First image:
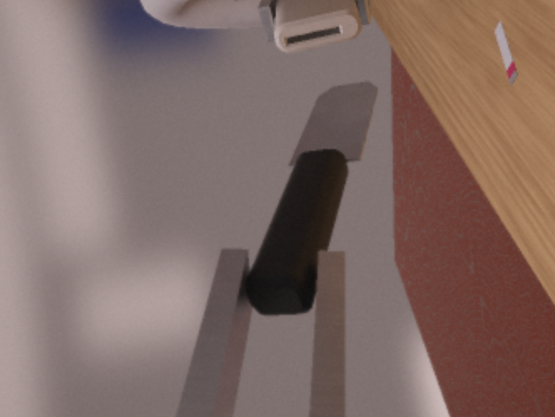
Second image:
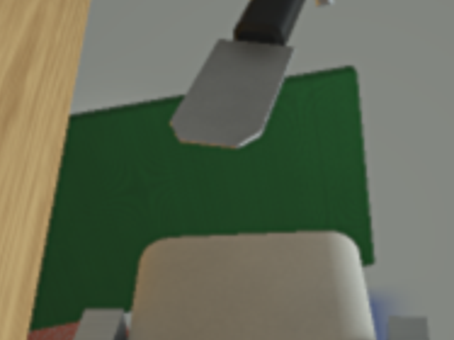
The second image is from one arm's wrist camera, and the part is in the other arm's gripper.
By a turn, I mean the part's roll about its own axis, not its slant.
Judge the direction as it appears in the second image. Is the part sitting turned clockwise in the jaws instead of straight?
Yes
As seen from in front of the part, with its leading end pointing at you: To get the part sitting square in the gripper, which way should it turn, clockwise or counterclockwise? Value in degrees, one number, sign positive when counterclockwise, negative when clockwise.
14.3
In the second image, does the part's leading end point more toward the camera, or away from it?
Toward
